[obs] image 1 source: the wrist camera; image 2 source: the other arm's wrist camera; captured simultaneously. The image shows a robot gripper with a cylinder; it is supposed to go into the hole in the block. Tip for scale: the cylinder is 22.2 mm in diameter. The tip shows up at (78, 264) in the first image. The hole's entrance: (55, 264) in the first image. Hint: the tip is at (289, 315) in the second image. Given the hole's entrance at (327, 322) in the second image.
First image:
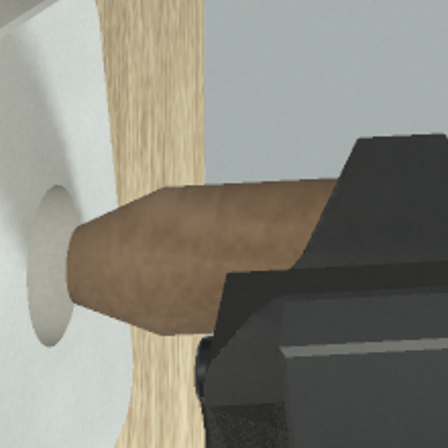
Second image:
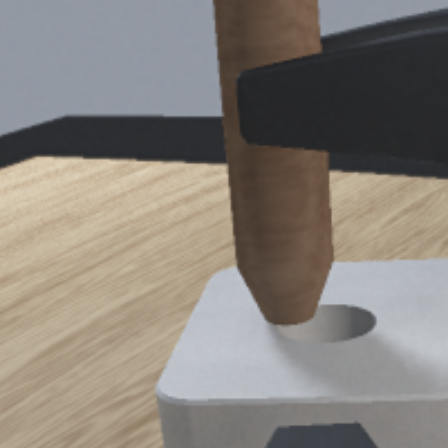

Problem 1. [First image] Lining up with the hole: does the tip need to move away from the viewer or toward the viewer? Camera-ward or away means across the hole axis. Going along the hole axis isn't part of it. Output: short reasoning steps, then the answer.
The first image: tip at (78, 264), hole at (55, 264)
The second image: tip at (289, 315), hole at (327, 322)
Let g be the gap along the axis, d the offset away from the first image's camera, and s the offset downward in the first image
s ≈ 0.2 mm
In the first image it looks 3.4 mm out along the axis: 0.95 g + 0.32 d = 3.4
In the second image it looks -8.6 mm across the axis (right is positive): -0.86 d + 0.51 s = -8.6
Solving: g = 0.2 mm, d = 10.1 mm
Answer: Toward
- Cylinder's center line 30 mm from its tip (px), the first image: (270, 254)
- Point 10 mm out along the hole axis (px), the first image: (124, 260)
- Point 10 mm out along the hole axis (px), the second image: (324, 281)
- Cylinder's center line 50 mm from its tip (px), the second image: (272, 101)
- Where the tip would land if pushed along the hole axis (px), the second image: (289, 316)
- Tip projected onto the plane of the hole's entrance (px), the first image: (77, 264)
